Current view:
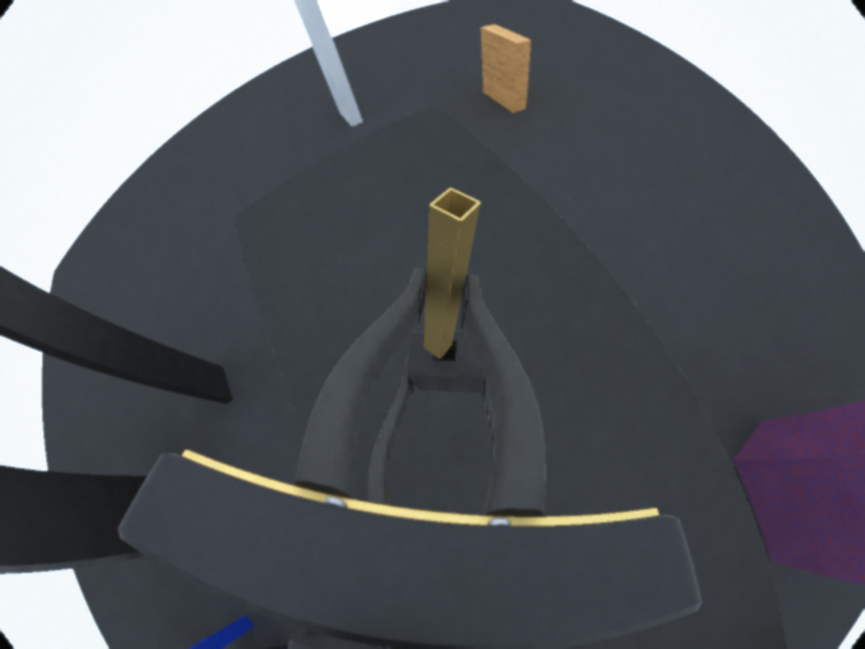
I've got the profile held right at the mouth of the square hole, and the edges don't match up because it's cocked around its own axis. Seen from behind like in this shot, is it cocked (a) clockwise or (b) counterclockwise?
a
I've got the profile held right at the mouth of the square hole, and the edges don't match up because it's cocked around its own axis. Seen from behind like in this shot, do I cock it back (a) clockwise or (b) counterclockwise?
b
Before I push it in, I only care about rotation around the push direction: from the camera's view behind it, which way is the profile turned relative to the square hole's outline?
Clockwise
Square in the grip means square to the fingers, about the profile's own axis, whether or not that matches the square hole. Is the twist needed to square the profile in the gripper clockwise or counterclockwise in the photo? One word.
counterclockwise
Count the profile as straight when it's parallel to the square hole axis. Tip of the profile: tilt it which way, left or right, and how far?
11.0° to the right
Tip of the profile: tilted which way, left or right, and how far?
11.0° to the left
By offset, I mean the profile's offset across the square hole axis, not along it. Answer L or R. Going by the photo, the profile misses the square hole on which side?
L
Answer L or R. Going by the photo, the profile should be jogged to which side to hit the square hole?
R
